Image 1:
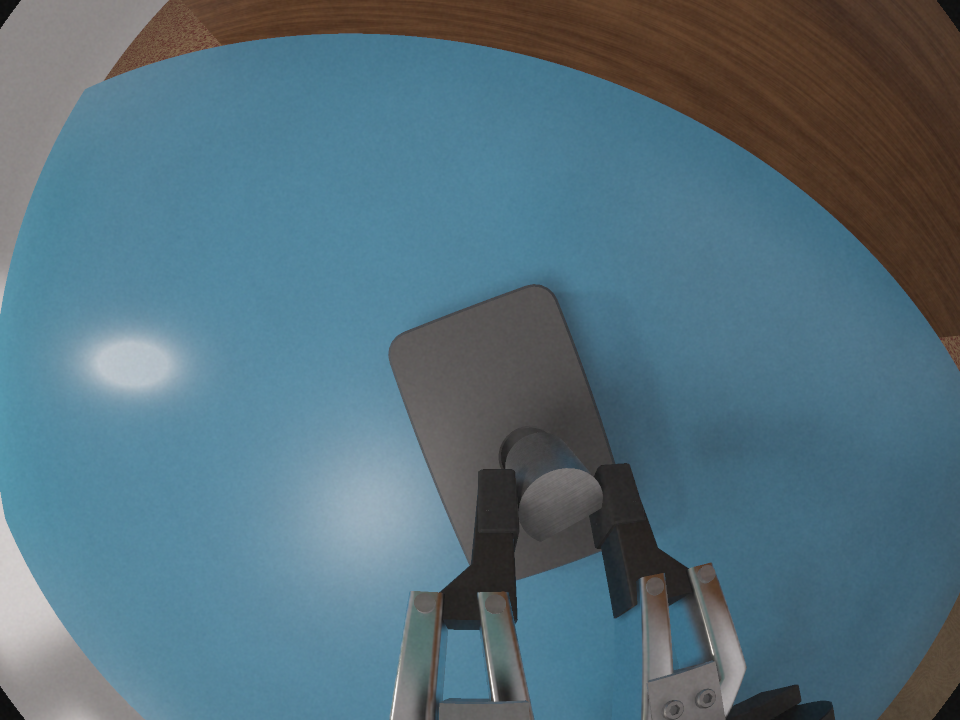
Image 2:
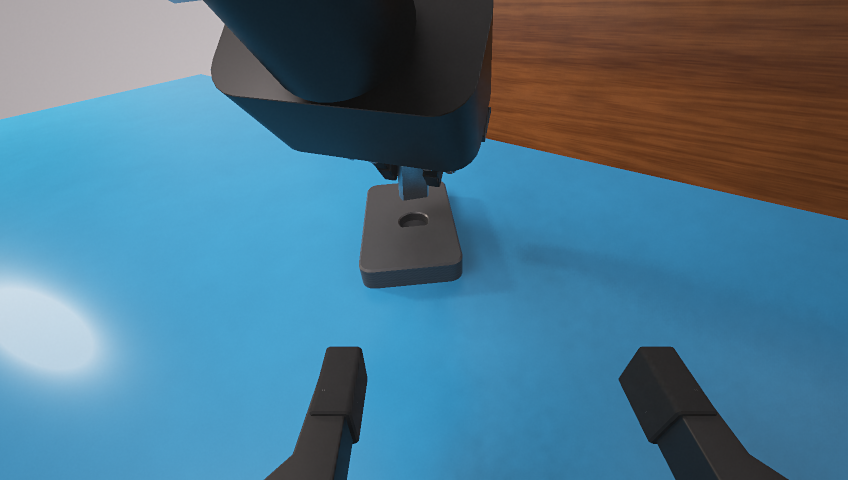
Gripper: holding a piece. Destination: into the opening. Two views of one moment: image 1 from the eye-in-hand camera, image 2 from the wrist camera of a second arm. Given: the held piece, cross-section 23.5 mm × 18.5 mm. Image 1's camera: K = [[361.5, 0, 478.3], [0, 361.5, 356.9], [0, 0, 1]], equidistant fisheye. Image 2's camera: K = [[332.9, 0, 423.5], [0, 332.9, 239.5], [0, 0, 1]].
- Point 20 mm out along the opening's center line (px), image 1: [534, 469]
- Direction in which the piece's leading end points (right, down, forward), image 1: [-0.04, -0.09, 1.00]
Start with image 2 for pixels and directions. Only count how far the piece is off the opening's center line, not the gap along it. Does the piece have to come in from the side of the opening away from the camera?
Yes
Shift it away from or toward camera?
Toward
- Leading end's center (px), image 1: [538, 464]
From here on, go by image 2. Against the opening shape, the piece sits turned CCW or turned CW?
CCW
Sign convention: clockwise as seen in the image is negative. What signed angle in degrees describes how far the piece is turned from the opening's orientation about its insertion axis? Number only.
9.1
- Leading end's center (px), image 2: [413, 193]
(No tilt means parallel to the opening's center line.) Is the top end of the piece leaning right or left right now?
Right
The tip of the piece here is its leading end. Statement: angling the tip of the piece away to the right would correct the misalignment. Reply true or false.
true
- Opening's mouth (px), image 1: [530, 456]
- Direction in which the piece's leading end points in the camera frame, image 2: [0.00, 0.67, 0.74]
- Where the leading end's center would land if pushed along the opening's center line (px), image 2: [416, 218]
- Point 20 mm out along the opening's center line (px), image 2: [411, 200]
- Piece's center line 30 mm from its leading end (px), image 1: [560, 504]
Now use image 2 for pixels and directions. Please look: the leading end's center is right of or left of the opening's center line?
Right
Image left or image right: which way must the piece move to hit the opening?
Image left
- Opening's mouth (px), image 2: [413, 220]
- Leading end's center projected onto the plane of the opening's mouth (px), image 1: [533, 449]
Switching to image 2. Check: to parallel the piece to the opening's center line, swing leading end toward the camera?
Yes
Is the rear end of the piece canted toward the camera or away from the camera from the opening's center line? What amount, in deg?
Toward, 9.1°
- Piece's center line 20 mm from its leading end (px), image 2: [413, 172]
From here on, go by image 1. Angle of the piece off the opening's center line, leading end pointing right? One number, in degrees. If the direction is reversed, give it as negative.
-6.0
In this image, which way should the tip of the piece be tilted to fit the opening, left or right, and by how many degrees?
Right, 6.0 degrees
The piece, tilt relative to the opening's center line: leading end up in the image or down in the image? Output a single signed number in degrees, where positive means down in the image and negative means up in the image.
-7.5
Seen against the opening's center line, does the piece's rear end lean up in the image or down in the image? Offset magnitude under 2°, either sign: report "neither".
Down
